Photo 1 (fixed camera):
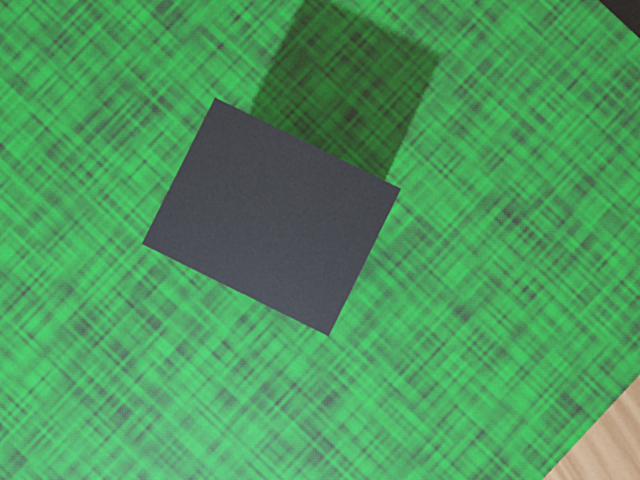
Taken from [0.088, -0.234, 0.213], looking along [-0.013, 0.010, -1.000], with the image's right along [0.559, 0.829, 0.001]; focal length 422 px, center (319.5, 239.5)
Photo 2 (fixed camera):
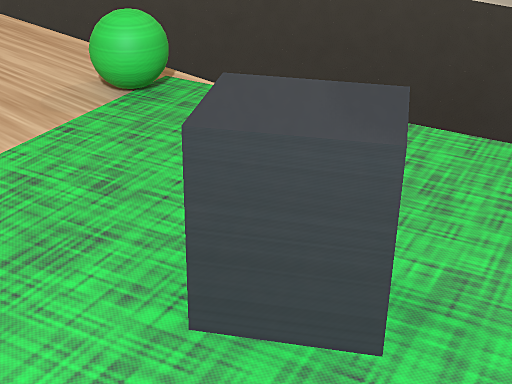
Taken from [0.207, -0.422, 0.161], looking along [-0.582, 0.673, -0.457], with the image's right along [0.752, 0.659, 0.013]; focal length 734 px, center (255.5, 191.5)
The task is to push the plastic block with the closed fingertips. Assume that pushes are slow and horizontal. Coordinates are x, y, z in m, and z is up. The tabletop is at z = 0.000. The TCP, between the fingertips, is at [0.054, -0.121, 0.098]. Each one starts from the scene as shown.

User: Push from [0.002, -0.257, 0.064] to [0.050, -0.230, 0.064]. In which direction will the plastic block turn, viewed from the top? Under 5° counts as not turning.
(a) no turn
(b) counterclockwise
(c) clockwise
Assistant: c

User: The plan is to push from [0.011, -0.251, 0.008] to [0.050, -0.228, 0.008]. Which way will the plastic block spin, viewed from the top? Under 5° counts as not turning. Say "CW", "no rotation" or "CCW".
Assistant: CW

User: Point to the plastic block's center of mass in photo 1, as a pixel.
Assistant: [282, 223]
